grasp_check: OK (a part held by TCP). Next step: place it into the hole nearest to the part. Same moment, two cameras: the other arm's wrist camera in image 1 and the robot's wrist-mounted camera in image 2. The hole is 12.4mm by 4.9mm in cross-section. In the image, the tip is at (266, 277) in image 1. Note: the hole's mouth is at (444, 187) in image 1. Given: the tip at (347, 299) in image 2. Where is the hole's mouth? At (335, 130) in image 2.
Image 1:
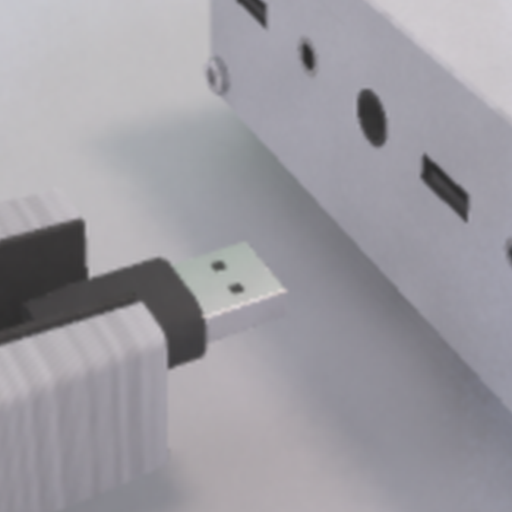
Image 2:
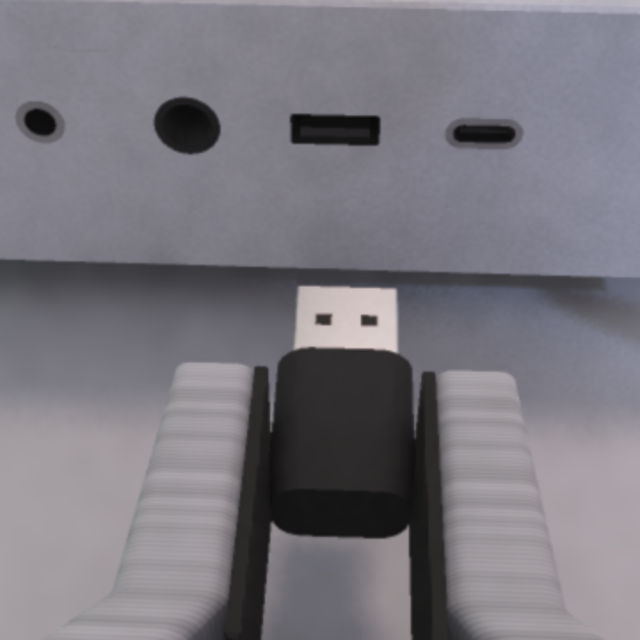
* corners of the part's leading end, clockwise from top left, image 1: (246, 239), (287, 289), (287, 316), (246, 266)
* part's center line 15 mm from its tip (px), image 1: (162, 312)
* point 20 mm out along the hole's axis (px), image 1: (321, 224)
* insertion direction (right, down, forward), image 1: [0.84, -0.23, 0.48]
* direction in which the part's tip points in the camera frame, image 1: [0.84, -0.25, 0.47]
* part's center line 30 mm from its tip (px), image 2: (340, 505)
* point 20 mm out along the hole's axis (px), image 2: (330, 222)
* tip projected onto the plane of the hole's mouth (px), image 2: (351, 155)
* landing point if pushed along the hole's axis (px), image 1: (451, 219)
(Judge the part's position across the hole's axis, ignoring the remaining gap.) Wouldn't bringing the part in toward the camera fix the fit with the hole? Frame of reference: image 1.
Yes
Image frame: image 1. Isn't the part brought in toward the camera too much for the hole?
No
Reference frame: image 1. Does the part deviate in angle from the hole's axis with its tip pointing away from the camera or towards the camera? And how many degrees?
towards, 1°
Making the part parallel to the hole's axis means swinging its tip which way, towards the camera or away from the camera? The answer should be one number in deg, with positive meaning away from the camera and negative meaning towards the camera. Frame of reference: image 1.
1
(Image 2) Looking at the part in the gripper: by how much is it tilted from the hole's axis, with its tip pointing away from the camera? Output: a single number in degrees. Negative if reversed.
-1
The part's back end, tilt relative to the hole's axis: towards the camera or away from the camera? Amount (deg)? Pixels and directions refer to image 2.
away, 1°
